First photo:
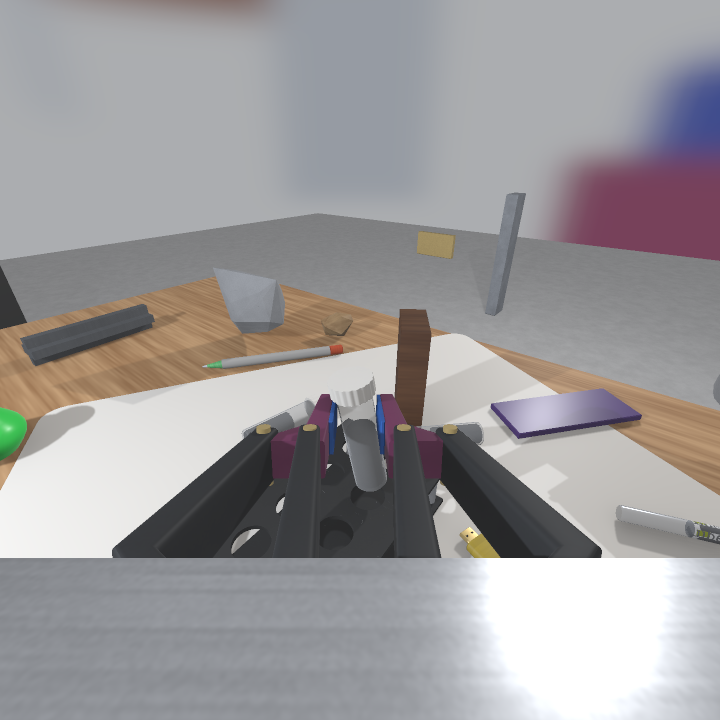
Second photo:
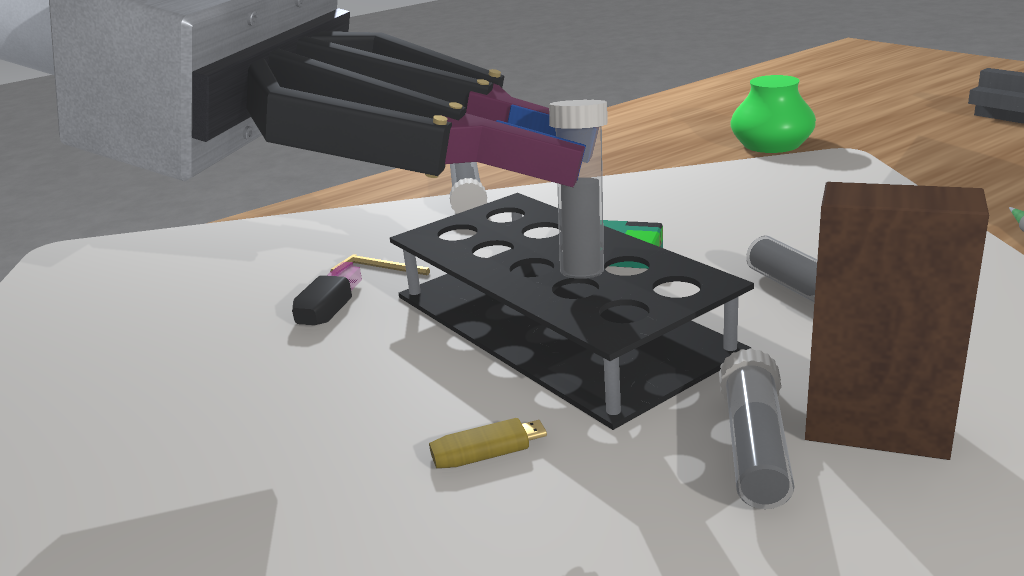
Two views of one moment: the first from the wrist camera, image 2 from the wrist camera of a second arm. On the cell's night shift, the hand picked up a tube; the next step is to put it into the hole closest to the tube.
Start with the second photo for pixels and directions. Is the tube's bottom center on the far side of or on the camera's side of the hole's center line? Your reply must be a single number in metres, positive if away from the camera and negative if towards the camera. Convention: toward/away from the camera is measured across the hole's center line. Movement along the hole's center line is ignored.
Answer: -0.003

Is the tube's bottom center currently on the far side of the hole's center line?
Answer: No

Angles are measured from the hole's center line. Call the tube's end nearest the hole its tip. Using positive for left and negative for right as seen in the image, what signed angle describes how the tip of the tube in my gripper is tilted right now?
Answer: 2°

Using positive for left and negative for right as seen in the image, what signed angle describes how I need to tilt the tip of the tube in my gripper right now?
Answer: -2°

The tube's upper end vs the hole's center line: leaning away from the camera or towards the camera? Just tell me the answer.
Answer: Away

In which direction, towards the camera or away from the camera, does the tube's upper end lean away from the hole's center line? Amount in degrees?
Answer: Away, 9 deg
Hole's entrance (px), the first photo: [367, 495]
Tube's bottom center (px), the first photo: [371, 480]
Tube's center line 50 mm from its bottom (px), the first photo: [354, 399]
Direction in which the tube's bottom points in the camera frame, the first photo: [0.17, 0.86, 0.49]
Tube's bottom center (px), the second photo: [582, 272]
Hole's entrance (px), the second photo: [575, 287]
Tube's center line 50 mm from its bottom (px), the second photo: [578, 134]
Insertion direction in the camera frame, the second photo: [0.09, 0.89, 0.44]
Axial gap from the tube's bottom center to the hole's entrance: 0.007 m
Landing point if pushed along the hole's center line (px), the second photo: [583, 290]
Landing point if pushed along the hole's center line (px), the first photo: [371, 490]

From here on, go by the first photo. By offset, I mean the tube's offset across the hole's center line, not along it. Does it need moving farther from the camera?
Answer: No.

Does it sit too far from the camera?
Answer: Yes.
